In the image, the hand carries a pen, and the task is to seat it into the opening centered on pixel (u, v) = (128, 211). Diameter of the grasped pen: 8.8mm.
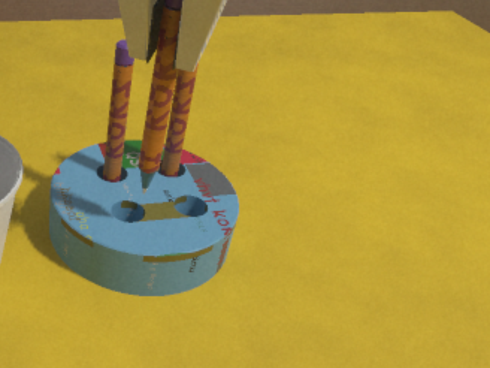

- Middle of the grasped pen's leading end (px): [143, 193]
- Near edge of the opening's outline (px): [126, 222]
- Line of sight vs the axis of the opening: 51°
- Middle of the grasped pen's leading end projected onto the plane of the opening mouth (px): [138, 228]
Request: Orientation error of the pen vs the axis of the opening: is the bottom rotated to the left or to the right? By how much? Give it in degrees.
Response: 1° left
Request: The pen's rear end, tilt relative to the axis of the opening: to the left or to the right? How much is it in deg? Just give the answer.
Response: 1° right
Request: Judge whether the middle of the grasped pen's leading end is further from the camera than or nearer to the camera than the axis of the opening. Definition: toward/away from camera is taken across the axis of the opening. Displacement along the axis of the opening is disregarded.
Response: Nearer
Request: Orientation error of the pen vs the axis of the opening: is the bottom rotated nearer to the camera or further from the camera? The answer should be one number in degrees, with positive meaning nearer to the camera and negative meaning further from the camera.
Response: -3
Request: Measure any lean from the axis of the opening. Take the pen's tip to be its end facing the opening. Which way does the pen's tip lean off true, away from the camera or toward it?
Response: Away
